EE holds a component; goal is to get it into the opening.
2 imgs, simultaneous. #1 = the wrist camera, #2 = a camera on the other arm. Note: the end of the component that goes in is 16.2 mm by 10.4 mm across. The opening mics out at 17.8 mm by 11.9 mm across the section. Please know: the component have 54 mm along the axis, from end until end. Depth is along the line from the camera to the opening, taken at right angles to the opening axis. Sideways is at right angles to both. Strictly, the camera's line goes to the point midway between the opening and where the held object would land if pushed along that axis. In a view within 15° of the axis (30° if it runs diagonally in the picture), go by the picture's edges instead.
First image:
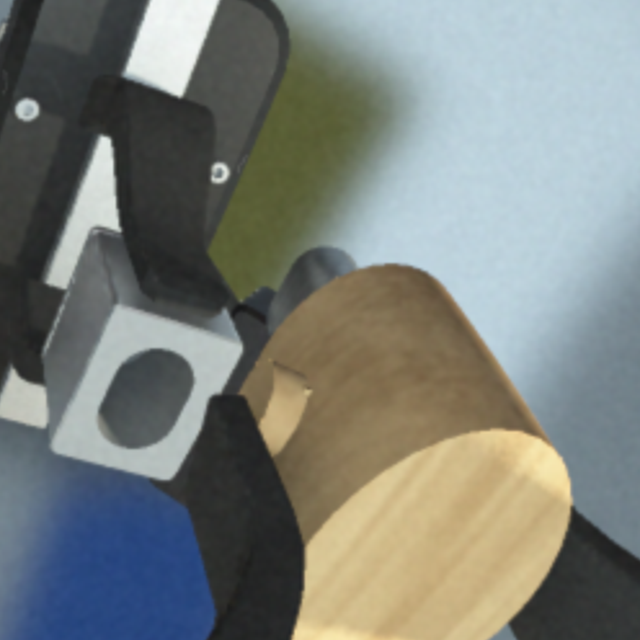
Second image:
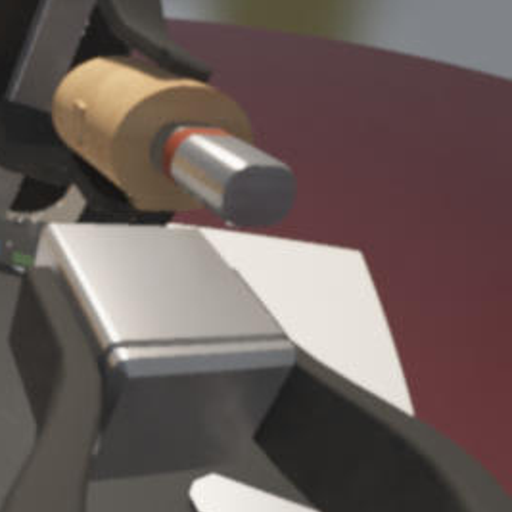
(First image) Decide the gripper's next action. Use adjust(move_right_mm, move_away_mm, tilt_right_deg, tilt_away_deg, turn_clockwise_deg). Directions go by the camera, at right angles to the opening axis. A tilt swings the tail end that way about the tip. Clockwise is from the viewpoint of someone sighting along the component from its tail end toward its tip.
adjust(-27.5, 5.2, 5, 5, -2)

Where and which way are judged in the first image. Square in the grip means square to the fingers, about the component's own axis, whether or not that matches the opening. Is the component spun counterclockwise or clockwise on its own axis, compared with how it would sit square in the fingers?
Clockwise
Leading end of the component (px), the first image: (312, 297)
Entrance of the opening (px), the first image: (145, 400)
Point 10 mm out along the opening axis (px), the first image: (155, 443)
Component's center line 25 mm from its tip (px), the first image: (355, 397)
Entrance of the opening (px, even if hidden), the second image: (110, 284)
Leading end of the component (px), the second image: (260, 196)
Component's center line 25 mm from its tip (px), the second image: (182, 147)
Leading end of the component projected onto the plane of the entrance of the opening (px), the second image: (263, 199)
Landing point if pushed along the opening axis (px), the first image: (310, 294)

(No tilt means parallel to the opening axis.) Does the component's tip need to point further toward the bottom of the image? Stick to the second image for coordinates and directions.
Yes

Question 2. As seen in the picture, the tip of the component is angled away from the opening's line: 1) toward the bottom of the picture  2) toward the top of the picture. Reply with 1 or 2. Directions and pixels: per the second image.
2
